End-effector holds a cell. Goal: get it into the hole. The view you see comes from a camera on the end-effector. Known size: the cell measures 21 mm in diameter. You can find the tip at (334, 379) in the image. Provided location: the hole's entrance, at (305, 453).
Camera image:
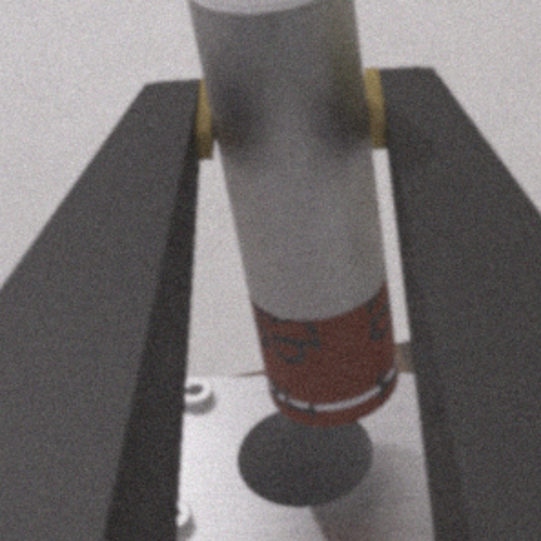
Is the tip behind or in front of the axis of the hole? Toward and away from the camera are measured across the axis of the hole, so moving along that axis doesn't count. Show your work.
Tip at (334, 379), hole at (305, 453)
Gap along the axis ≈ 12.3 mm
Pushed straight in, it lands at (337, 434)
Its miss has a component of 16.1 px away from the viewer
Scale that way ≈ 4.54 px/mm
Offset = 16.1 / 4.54 = 3.5 mm
Answer: behind

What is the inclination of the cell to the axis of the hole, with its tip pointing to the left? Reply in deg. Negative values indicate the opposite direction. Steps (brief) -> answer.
Tip at (334, 379)
50 mm back along its center line: (290, 110)
If it were straight, that would be at (316, 108)
The difference has a component of 26.0 px to the left
At about 7.42 px/mm, that's 26.0 / 7.42 = 3.5 mm
Its rear end leans asin(3.5 / 50) = 4° that way, so its tip points to the right
Answer: -4

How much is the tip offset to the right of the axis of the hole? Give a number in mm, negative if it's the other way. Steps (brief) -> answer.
Tip at (334, 379), hole at (305, 453)
Gap along the axis ≈ 12.3 mm
Pushed straight in, it lands at (337, 434)
Its miss has a component of 34.0 px to the right
Scale that way ≈ 6.12 px/mm
Offset = 34.0 / 6.12 = 5.6 mm
Answer: 5.6

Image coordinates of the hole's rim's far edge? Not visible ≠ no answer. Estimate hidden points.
(302, 405)

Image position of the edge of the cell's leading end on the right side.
(399, 370)

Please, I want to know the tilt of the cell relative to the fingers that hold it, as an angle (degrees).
90°

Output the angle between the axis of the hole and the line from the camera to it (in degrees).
43°

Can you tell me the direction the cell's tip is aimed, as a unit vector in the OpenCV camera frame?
[0.09, 0.83, 0.56]
